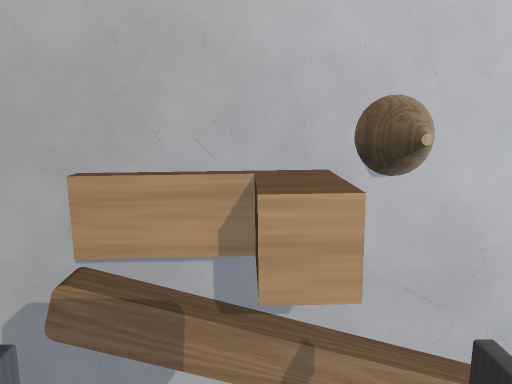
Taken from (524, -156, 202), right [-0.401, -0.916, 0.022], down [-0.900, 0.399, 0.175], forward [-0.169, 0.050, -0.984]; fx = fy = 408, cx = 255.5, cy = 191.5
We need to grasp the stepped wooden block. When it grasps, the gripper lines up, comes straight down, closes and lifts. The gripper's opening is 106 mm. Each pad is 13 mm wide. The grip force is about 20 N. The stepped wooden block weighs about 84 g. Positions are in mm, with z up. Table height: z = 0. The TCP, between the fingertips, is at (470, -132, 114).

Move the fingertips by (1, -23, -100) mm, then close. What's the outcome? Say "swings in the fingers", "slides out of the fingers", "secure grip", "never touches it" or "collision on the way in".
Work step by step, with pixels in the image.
Open fingertips: (179, 224) and (401, 223)
Their height above the table: 14 mm
Way in: clear.
The fingers overlap it by 52 mm from their tips.
Width at the pads: 36 mm
Once gripped, the pads press on it head-on.
Weight: about 84 g
Center of mass: (255, 222), 19 mm horizontally from the middle of where it's gripped
The pads can hold that.
Answer: secure grip
